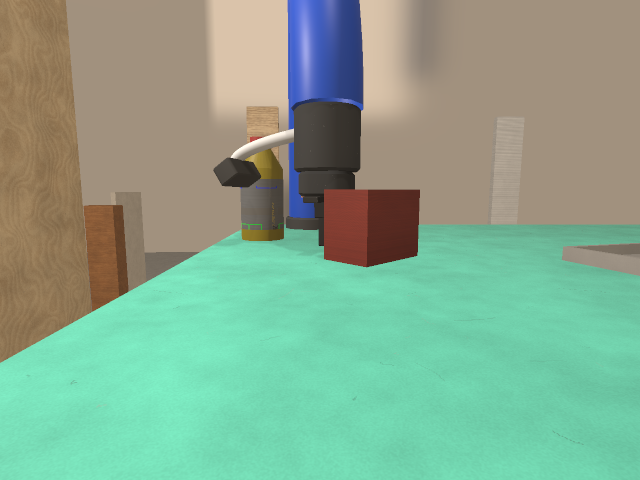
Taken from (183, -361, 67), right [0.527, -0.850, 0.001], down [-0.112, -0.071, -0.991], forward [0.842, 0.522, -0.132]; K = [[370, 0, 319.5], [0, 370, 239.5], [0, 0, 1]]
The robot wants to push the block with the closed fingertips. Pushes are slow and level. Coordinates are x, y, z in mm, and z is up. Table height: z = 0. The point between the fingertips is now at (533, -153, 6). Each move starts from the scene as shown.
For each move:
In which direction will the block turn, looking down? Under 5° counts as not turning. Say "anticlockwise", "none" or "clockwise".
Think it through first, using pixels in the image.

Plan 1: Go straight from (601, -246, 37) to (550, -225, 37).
Center of mass: (372, 223)
Path: (428, 216) to (394, 219)
The line of the push goes through the center of mass.
That leaves almost no lever to turn it.
Answer: none

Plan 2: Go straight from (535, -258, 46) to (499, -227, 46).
Center of mass: (372, 223)
Path: (423, 213) to (377, 213)
Looking along the push, its line passes 26 mm left of the center of mass.
Pushing on the left turns it clockwise.
Answer: clockwise

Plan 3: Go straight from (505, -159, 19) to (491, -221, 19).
Center of mass: (372, 223)
Path: (318, 236) to (367, 242)
Looking along the push, its line passes 28 mm right of the center of mass.
Pushing on the right turns it counterclockwise.
Answer: anticlockwise
